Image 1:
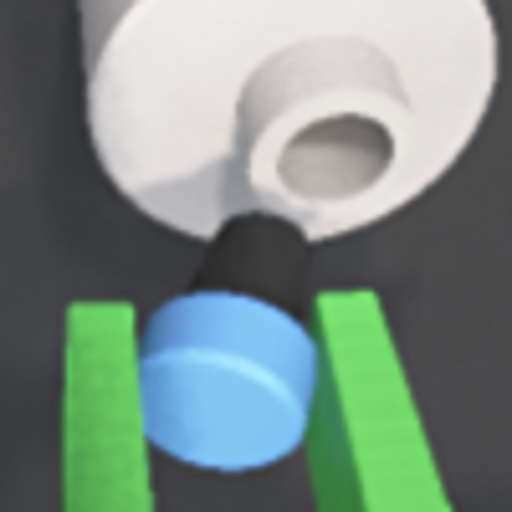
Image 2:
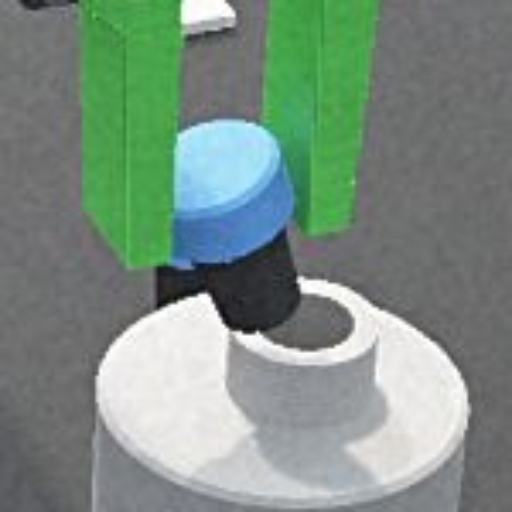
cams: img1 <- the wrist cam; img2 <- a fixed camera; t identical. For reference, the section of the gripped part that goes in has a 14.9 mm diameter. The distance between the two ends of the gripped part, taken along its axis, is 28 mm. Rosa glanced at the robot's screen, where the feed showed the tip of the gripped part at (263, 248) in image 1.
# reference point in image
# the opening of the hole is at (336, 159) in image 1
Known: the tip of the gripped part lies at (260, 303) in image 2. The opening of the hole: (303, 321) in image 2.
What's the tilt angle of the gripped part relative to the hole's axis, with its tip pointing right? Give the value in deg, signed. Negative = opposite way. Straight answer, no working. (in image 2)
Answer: 18
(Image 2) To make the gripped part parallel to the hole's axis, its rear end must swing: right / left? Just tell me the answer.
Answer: right
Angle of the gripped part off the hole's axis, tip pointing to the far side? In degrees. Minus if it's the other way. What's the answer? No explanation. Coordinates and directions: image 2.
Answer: 9
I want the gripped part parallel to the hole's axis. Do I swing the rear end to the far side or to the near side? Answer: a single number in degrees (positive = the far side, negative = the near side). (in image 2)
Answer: 9
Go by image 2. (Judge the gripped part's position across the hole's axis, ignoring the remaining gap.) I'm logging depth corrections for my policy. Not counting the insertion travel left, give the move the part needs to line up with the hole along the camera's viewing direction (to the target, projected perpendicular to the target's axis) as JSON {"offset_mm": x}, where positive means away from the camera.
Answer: {"offset_mm": 10.1}
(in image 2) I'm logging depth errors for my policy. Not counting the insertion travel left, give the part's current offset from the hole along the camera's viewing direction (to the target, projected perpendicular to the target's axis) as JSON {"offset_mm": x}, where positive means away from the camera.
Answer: {"offset_mm": -10.1}
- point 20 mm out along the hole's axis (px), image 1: (368, 269)
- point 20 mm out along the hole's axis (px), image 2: (312, 211)
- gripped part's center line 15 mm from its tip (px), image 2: (232, 231)
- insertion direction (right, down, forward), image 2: [-0.02, 0.83, 0.55]
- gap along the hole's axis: 9.6 mm
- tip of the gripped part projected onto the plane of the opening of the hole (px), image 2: (256, 356)
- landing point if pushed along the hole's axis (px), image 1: (252, 196)
